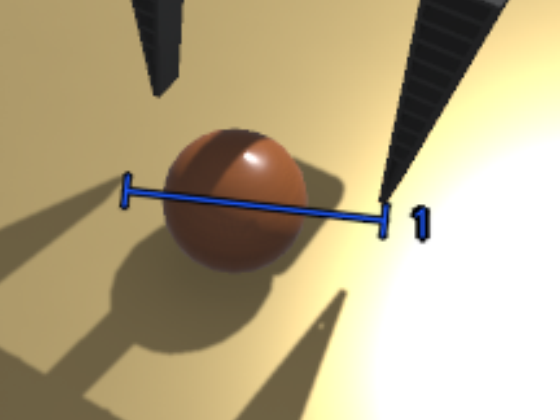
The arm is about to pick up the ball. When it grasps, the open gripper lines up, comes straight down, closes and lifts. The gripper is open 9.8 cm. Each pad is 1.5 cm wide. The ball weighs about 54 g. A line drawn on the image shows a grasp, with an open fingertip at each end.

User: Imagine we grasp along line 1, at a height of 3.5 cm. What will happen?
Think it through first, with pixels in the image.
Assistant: Open fingertips: (126, 190) and (384, 220)
Way in: clear.
The fingers overlap it by 2.1 cm from their tips.
Width at the pads: 5.2 cm
Once gripped, the pads press on it about 10° from head-on.
Weight: about 54 g
Center of mass: (234, 200), 0.7 cm horizontally from the middle of where it's gripped
The pads can hold that.
Answer: It's held firmly, and lifts cleanly.
